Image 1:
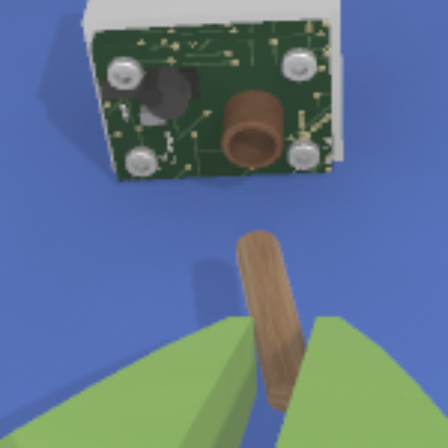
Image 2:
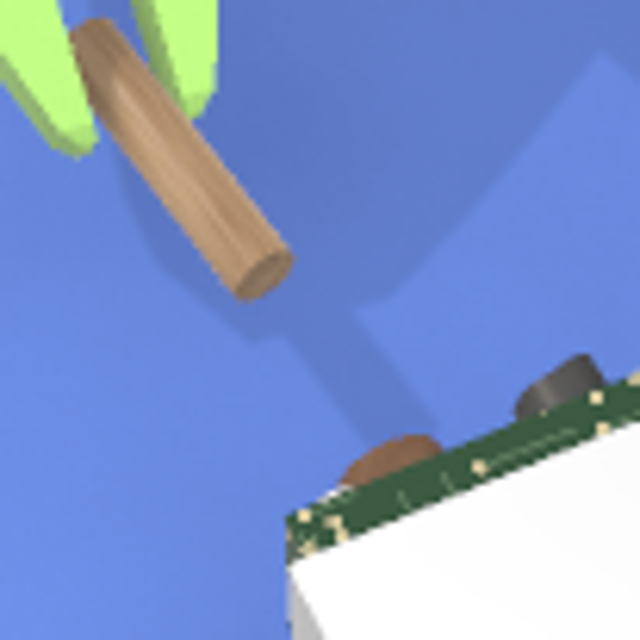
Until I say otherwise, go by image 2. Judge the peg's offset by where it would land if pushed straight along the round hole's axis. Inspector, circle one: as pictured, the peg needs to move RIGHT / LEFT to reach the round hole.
Right

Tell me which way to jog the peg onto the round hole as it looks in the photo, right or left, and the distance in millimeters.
Right, 1.4 millimeters

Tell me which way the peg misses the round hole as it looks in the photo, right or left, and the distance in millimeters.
Left, 1.4 millimeters

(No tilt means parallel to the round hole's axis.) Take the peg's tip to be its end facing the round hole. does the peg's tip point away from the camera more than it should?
yes

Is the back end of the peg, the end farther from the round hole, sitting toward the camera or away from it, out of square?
Toward the camera

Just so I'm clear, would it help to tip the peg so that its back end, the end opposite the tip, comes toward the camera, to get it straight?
No

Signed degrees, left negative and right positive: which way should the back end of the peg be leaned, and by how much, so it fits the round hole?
+8°

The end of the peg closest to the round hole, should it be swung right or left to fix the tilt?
It should be swung left.

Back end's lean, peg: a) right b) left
b
